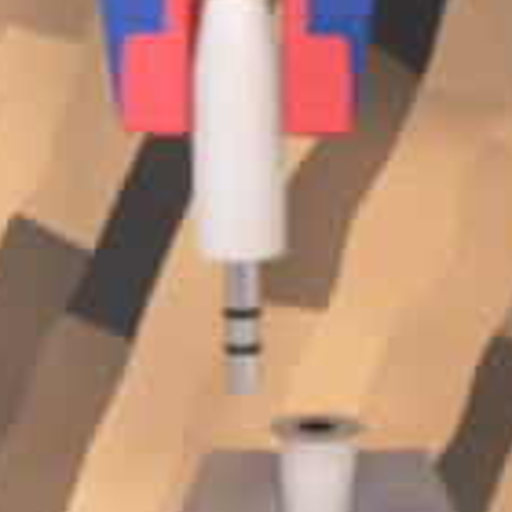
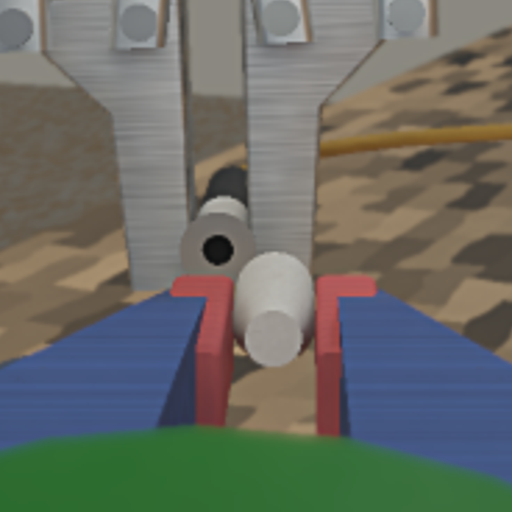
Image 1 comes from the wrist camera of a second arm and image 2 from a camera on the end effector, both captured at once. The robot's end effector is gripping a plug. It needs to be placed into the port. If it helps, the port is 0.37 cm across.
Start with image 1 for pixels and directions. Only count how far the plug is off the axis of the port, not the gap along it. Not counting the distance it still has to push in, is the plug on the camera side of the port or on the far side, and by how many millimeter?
On the far side, 1.8 mm.
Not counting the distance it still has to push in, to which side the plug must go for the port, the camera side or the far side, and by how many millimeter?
To the camera side, 1.8 mm.
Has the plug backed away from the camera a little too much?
Yes
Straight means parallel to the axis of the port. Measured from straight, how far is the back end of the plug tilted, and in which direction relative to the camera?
3°, toward the camera
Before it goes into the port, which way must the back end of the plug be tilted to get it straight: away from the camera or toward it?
The back end must be tilted 3° away from the camera.
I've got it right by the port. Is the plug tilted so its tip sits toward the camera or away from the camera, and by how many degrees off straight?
Tip away from the camera, 3°
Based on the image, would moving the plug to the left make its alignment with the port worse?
Yes
